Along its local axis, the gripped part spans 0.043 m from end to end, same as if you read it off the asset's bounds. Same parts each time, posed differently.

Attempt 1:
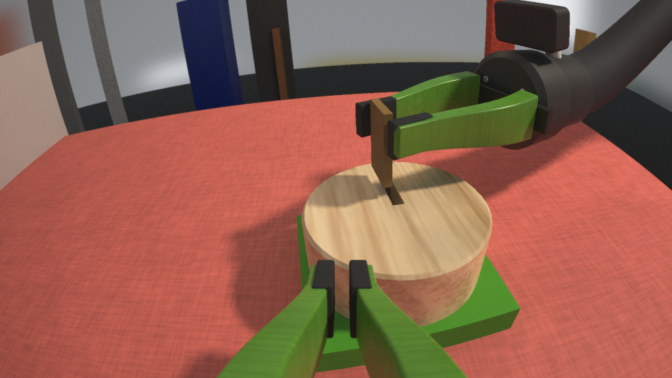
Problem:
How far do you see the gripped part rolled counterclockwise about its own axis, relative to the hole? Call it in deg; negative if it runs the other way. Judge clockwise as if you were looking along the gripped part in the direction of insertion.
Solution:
1
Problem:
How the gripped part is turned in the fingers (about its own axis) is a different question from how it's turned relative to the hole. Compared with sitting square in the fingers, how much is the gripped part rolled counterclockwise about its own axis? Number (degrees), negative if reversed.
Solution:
-16
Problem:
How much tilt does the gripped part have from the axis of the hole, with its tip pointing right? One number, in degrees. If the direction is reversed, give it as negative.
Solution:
0
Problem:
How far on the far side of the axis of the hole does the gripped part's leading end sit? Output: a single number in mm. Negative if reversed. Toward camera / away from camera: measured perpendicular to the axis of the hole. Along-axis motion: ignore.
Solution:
4
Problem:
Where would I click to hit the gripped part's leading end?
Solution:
(381, 175)
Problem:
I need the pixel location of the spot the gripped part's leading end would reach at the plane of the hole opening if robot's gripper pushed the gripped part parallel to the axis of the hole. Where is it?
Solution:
(381, 187)

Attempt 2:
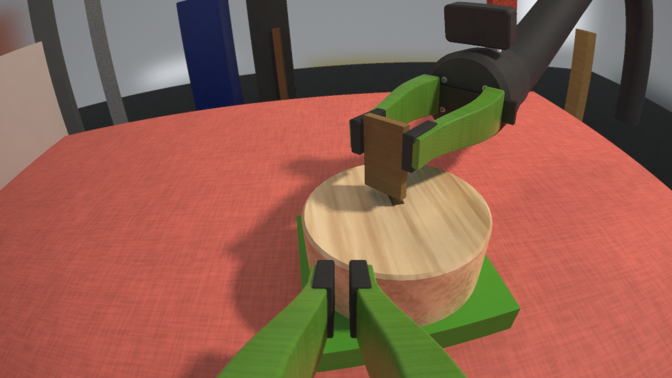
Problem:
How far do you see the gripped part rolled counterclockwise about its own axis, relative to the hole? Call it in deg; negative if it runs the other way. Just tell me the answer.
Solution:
35
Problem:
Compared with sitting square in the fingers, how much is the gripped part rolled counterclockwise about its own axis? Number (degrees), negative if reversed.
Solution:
-4
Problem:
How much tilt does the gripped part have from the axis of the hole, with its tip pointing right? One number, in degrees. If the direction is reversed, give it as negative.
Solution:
0
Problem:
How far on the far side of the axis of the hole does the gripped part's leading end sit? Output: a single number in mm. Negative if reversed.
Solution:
-5
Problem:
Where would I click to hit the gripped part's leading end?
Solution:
(384, 190)
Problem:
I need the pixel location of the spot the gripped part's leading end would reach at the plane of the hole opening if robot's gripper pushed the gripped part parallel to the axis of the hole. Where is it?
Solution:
(384, 195)

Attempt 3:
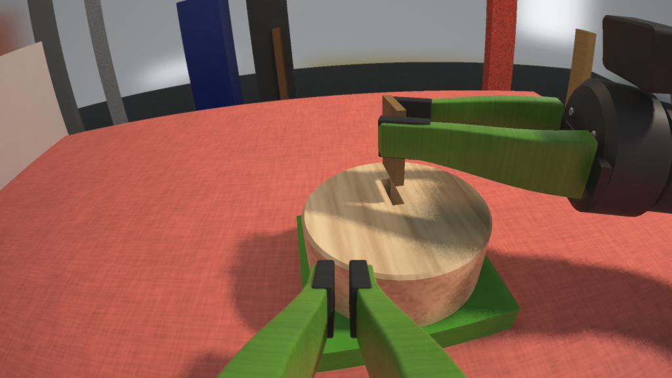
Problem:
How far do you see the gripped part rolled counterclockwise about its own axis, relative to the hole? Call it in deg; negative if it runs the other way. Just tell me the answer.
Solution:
0
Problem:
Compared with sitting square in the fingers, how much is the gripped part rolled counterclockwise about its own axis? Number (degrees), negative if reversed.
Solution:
24
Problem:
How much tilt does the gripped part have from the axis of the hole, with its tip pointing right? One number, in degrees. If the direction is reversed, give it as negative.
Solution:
0
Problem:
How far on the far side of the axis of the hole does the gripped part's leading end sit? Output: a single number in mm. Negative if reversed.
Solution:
1
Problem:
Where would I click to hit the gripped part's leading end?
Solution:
(392, 174)
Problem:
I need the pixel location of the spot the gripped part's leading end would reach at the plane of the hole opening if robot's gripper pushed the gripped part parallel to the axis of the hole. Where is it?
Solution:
(392, 190)

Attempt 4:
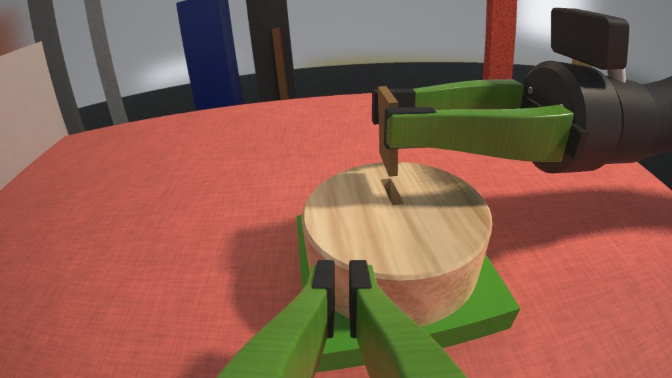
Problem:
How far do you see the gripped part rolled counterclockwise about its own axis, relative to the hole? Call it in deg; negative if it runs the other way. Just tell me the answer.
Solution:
-3
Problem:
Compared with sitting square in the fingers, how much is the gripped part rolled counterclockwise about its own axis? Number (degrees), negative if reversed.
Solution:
0
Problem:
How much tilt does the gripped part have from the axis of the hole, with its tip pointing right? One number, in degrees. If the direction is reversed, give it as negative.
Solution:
1
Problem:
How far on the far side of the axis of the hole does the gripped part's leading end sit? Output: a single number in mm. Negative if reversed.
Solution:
6
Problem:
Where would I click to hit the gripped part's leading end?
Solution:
(388, 164)
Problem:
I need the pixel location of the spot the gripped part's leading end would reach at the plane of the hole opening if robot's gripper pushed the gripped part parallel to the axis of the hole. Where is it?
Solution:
(387, 185)

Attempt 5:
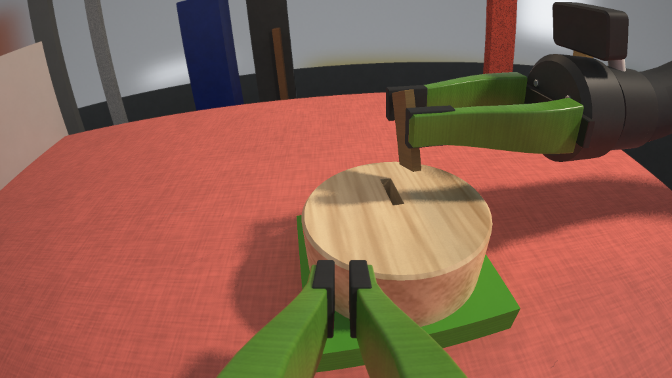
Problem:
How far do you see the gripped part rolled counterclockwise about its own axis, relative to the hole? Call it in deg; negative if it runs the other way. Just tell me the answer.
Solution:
-1
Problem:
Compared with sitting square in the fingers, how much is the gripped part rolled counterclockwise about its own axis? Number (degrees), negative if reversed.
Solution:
0
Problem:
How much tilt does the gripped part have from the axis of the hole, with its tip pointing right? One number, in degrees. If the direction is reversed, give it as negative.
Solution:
7
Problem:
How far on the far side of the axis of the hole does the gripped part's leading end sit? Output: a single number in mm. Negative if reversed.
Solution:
2
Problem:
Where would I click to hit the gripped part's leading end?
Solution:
(409, 167)
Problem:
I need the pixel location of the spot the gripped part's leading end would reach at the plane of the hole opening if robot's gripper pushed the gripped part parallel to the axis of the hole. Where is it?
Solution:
(408, 189)

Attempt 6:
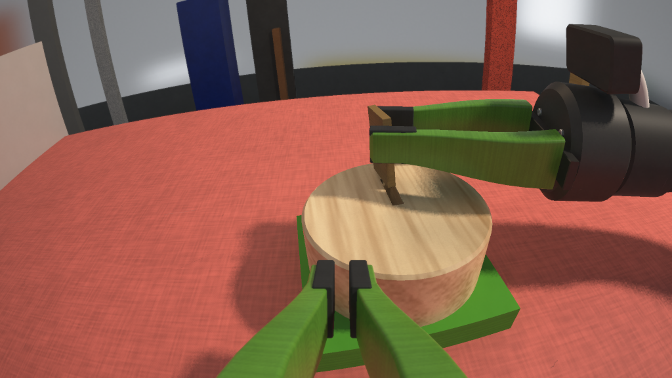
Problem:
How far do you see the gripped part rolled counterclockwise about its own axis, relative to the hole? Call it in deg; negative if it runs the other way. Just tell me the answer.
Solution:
5
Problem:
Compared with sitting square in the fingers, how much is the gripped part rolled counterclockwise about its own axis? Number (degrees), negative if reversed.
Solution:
22
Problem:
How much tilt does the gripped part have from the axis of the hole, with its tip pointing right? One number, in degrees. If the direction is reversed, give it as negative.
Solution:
4
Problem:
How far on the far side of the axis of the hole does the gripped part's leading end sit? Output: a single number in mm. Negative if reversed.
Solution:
14
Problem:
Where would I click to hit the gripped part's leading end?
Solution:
(384, 177)
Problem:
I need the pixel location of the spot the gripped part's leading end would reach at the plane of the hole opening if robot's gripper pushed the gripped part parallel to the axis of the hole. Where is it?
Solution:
(384, 178)

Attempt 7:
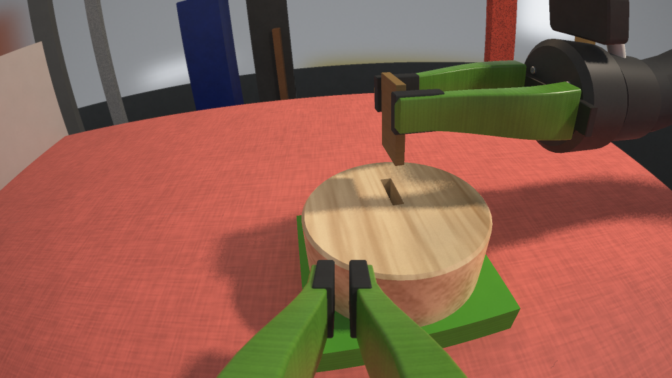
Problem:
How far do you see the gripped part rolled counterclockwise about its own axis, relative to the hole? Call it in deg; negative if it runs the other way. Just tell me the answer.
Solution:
0
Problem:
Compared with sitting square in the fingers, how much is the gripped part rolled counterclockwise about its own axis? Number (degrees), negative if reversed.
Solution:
0
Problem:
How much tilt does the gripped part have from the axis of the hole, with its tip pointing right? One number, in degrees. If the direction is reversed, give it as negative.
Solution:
0
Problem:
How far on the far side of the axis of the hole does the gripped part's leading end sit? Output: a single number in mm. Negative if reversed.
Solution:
0
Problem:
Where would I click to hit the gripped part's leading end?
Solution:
(392, 154)
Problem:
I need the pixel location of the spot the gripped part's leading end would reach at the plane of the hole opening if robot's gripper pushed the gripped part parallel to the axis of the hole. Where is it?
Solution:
(391, 190)

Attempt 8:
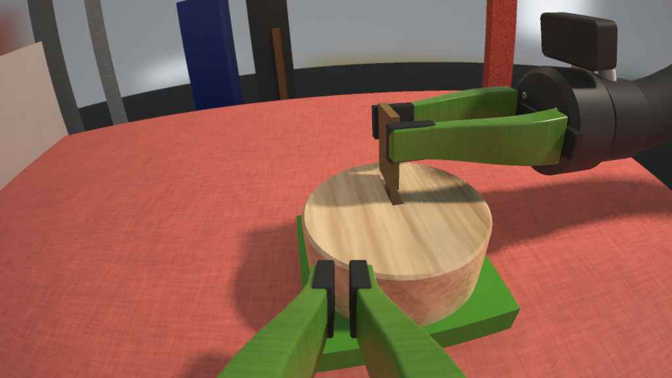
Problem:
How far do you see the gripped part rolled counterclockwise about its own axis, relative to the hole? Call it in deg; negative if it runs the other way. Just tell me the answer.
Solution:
-1
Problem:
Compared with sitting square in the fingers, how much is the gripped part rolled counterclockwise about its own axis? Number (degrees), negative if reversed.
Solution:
0
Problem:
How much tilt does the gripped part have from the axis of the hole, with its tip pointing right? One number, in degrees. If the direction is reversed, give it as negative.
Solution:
1
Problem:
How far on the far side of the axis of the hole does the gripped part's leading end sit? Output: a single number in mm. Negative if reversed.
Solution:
5
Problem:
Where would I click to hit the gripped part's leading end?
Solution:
(388, 179)
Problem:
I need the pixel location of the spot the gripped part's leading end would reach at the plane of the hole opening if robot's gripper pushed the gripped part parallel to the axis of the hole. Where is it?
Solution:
(388, 186)
